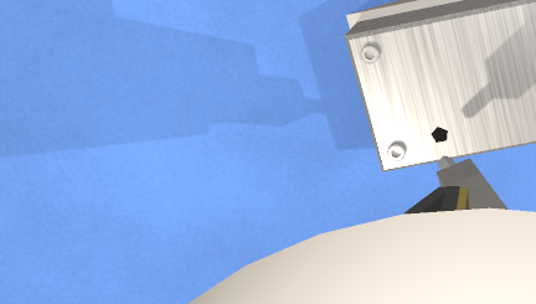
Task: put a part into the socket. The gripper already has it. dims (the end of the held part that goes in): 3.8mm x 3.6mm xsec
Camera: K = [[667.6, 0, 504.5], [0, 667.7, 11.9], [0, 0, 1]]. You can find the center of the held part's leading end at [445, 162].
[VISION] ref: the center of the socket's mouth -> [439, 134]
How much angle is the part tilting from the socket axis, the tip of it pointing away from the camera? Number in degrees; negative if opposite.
7
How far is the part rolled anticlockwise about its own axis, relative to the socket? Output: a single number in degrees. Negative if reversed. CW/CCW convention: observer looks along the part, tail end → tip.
3
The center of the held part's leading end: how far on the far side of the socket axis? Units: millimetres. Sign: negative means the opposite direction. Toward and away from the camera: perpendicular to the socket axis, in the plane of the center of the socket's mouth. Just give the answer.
1
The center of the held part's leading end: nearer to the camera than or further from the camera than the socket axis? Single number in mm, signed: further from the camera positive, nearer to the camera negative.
1
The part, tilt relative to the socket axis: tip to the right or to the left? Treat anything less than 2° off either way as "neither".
left
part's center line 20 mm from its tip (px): [469, 199]
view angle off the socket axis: 25°
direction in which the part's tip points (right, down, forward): [-0.34, -0.18, 0.92]
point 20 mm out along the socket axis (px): [430, 171]
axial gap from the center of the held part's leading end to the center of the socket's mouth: 12 mm
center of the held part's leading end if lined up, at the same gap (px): [434, 155]
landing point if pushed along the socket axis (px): [449, 141]
